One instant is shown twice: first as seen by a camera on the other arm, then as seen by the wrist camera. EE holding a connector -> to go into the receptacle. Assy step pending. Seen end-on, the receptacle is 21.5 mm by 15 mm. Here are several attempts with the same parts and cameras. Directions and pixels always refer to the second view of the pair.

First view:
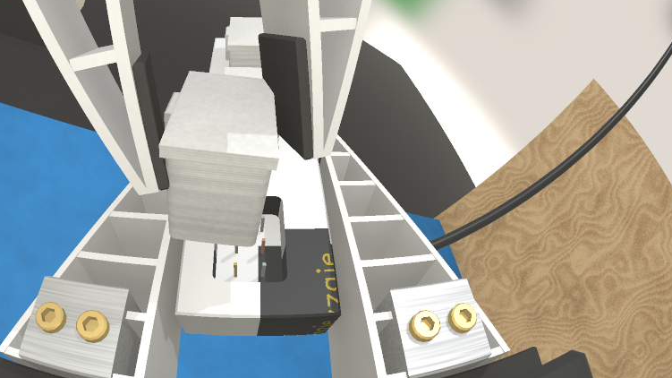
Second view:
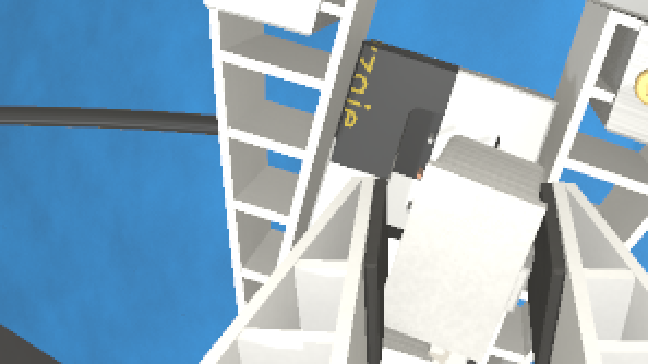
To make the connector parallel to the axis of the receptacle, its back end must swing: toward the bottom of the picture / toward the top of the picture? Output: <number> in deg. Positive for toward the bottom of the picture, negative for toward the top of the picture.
-7

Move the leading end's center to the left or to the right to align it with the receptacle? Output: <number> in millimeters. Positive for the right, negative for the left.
-6.0

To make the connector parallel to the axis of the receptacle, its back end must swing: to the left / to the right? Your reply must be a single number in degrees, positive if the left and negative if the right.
-8

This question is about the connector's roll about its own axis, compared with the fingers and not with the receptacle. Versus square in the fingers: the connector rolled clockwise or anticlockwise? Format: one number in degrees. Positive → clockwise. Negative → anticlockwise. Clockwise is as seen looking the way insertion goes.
17

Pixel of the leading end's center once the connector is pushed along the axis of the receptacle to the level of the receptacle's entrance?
(474, 196)

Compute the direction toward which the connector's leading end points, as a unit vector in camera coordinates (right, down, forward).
[0.19, -0.35, 0.92]

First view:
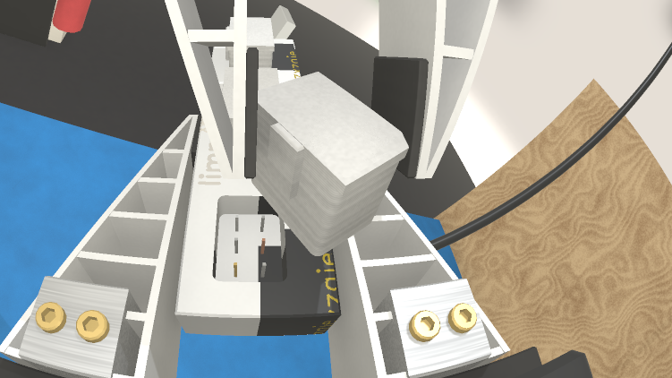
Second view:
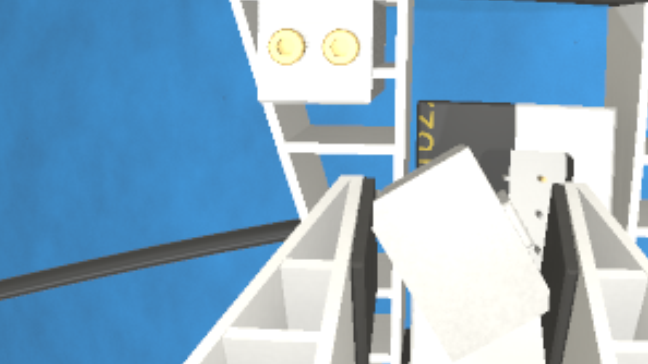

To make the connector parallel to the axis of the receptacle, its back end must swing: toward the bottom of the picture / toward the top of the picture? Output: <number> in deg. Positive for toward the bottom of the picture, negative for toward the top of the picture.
-3

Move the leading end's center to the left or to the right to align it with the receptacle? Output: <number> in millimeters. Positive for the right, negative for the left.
11.1

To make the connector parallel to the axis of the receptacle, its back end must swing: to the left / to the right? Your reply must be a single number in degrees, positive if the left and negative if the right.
0

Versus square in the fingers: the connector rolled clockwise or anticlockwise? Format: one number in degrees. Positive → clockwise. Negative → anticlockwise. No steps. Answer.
-32

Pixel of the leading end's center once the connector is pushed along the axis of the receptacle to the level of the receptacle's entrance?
(455, 218)

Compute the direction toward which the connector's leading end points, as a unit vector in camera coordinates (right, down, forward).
[0.03, -0.18, 0.98]

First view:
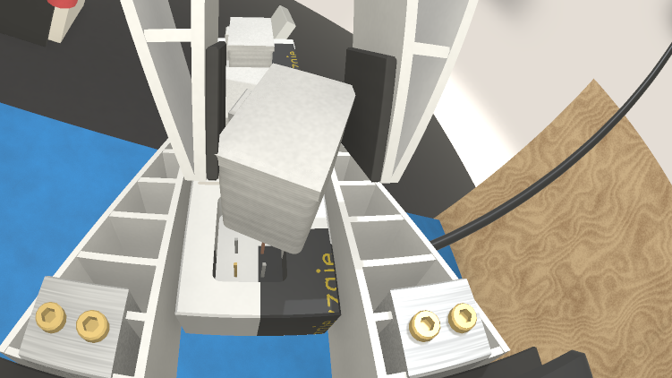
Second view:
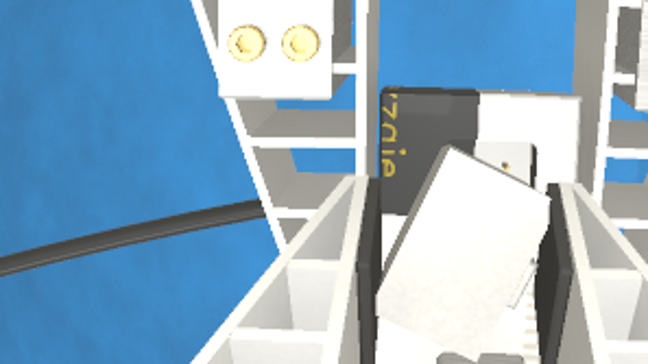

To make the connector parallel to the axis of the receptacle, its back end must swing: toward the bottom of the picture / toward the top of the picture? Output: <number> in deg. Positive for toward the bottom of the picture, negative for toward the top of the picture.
2

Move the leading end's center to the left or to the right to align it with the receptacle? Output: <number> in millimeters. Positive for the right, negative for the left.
5.5

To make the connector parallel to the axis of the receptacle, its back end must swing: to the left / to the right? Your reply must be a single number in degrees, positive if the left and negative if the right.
1

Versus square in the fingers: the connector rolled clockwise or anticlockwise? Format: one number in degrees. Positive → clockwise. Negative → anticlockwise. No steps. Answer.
25

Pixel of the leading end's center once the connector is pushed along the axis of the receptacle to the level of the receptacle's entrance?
(454, 210)

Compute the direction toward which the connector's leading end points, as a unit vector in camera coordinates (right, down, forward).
[0.01, -0.18, 0.98]

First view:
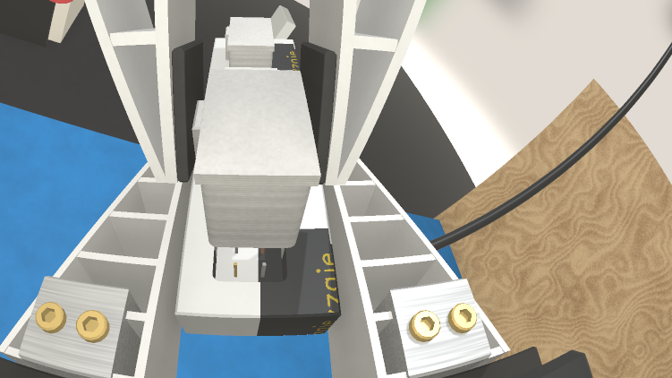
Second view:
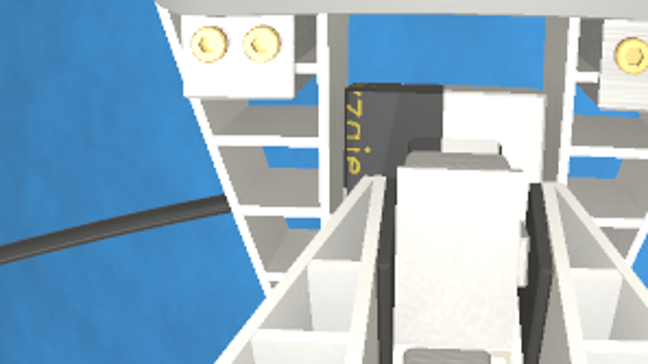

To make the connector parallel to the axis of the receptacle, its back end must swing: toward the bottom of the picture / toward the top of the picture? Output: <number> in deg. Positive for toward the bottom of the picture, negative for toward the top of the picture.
0

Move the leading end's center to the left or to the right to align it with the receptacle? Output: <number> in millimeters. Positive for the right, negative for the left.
0.0

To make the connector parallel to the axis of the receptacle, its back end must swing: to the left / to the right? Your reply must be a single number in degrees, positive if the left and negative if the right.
0

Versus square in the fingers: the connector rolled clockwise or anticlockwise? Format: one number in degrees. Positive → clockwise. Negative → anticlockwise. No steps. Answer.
0

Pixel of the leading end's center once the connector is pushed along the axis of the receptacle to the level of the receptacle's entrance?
(453, 204)

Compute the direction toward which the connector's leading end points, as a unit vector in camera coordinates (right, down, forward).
[0.03, -0.24, 0.97]

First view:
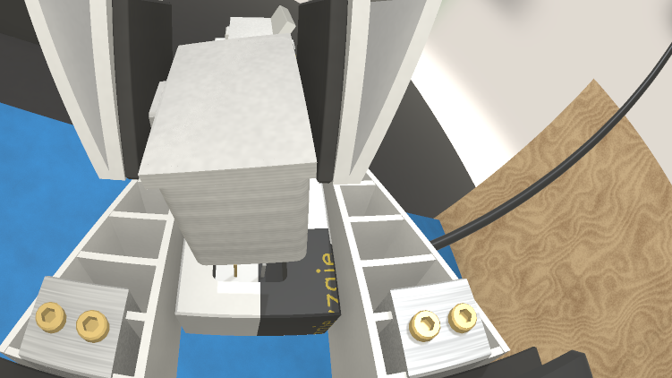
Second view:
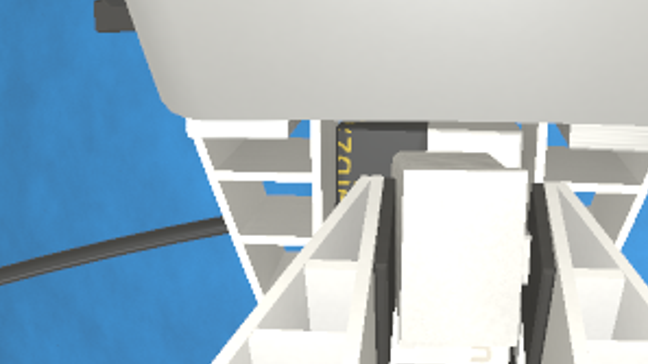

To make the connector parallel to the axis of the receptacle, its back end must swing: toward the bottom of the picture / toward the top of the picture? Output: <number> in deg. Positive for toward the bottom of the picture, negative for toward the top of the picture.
0

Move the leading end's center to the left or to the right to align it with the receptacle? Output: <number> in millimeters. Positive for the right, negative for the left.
-0.8

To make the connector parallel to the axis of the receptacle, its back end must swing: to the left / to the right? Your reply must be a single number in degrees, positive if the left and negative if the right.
8

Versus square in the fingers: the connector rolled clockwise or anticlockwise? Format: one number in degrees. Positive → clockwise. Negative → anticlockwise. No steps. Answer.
0

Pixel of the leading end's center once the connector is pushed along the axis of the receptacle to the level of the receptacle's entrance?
(441, 190)

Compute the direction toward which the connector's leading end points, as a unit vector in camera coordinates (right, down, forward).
[-0.10, -0.25, 0.96]

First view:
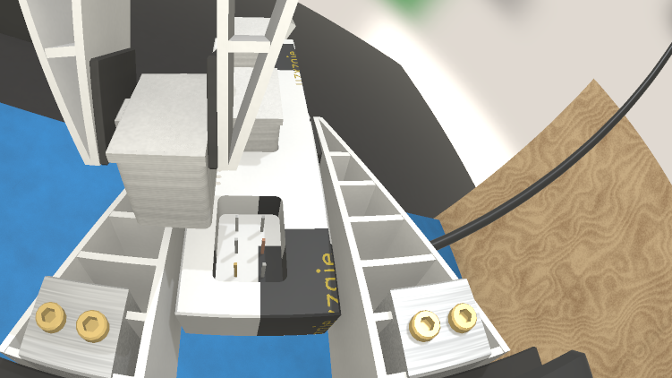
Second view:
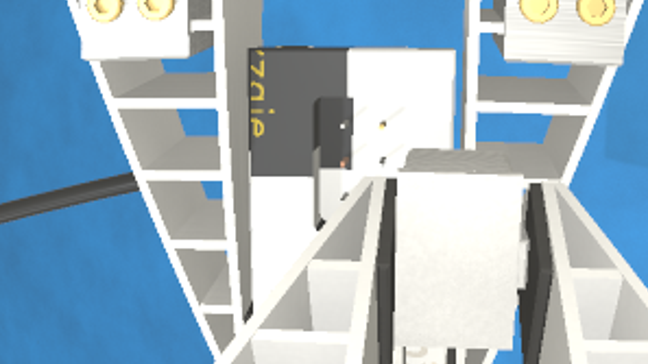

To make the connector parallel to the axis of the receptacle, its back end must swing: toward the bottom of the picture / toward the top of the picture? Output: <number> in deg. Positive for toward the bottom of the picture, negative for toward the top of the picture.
-3

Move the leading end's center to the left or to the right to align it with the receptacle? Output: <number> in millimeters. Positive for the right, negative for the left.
-14.5

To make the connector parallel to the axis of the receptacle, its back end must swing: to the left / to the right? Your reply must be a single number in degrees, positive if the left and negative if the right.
0

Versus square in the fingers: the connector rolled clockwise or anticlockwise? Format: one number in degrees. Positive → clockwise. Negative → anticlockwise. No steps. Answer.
0

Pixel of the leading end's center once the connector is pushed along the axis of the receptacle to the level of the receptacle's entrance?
(454, 207)

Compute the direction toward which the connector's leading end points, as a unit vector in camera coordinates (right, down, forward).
[0.04, -0.28, 0.96]
